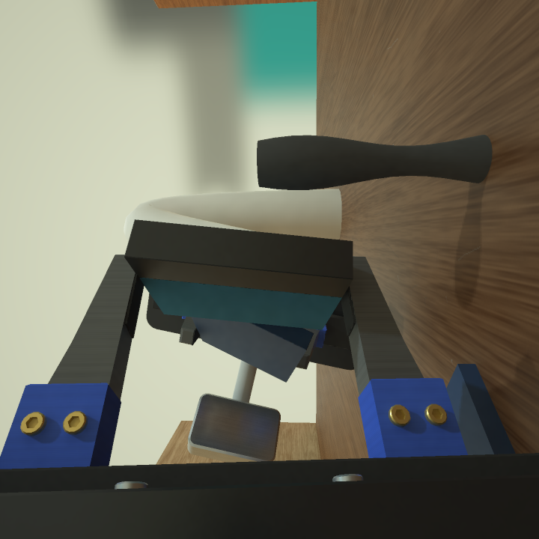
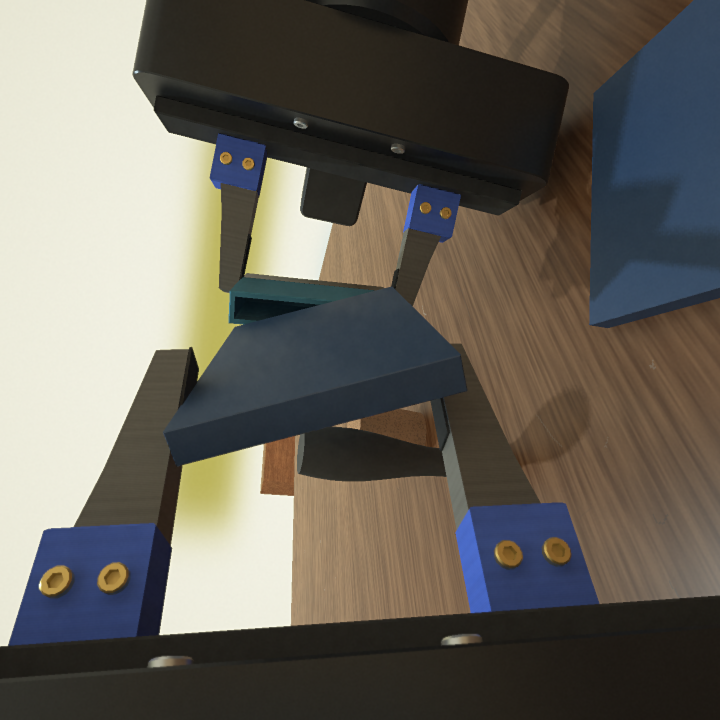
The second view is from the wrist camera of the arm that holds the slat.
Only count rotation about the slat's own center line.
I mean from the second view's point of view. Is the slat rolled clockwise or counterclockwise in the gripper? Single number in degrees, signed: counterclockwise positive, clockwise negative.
+14

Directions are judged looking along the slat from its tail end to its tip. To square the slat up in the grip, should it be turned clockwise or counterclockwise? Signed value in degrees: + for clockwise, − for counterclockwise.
+14

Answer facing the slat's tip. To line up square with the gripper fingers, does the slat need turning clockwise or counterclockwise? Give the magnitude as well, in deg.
Counterclockwise, 14°
